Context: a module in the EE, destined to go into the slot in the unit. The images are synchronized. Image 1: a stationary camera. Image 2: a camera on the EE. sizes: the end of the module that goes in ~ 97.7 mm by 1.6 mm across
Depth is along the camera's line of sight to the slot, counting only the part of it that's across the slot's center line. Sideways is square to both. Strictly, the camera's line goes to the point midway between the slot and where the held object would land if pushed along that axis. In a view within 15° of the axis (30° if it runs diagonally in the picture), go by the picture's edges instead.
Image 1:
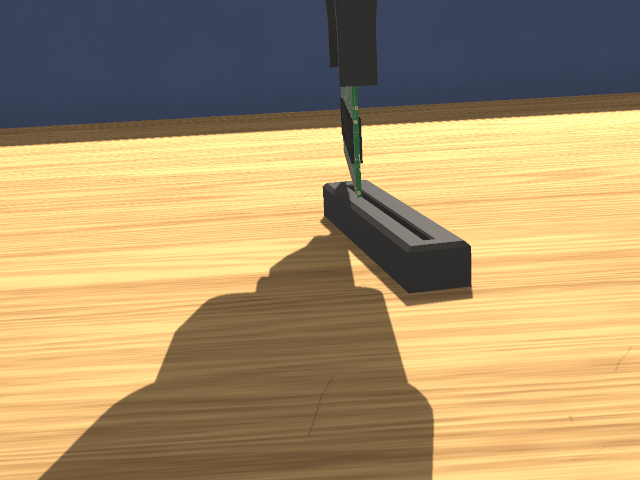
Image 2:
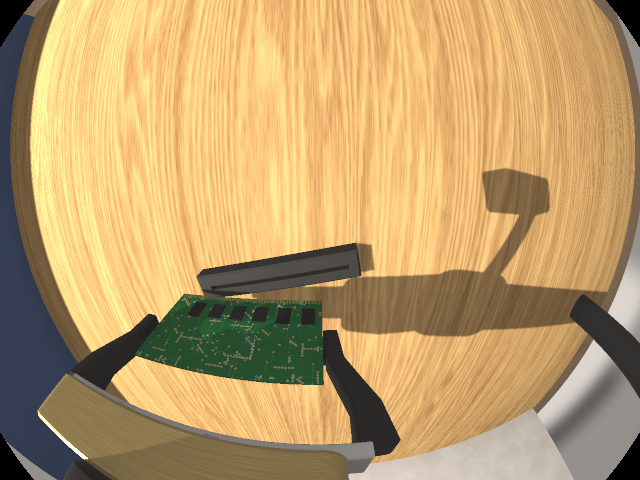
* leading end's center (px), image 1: (351, 171)
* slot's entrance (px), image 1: (383, 208)
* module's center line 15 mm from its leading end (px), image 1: (349, 130)
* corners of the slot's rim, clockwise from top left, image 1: (347, 185), (354, 185), (431, 237), (423, 238)
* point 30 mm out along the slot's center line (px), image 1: (380, 121)
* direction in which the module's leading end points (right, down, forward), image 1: [0.05, 0.97, 0.24]
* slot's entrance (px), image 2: (275, 279)
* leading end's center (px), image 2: (247, 299)
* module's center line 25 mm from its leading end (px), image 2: (236, 323)
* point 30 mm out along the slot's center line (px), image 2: (266, 305)
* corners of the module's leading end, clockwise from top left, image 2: (187, 293), (317, 300), (317, 302), (187, 295)
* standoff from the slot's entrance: 1.03 cm
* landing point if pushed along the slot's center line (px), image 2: (251, 291)
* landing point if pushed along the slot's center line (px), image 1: (352, 199)
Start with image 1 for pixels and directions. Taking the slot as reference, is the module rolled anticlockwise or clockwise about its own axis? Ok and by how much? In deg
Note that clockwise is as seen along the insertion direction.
11 degrees clockwise
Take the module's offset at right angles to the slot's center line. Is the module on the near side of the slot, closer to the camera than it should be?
No
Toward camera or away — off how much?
17.6 mm away from the camera.
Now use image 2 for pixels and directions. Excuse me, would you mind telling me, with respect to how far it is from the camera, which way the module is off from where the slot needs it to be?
Too far from the camera
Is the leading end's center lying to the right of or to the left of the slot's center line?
left
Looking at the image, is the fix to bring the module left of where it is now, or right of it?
The fix is to bring it right.
